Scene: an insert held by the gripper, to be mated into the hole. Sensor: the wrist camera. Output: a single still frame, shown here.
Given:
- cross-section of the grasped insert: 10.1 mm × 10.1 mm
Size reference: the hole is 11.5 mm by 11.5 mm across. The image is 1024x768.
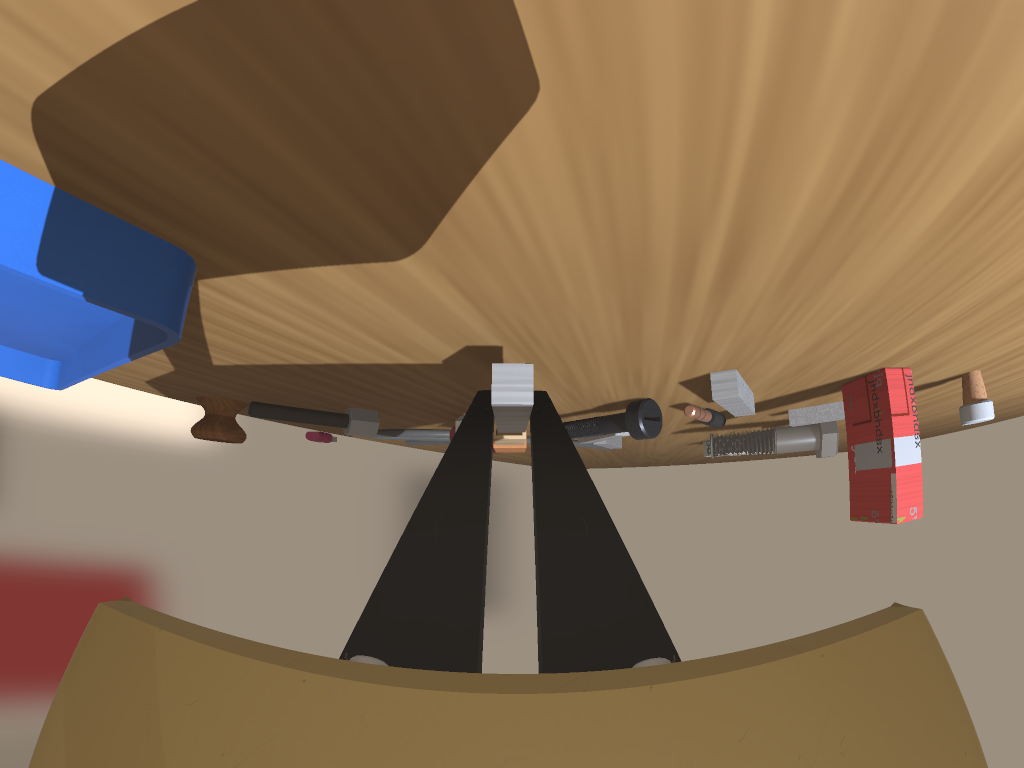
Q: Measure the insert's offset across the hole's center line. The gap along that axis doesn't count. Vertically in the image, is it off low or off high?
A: Low

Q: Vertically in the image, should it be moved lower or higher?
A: Higher

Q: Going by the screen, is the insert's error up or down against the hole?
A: The error is down on the screen.

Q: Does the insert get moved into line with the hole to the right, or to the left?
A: left

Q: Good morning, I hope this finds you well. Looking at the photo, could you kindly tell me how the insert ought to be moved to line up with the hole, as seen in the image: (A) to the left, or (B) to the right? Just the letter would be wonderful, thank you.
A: A
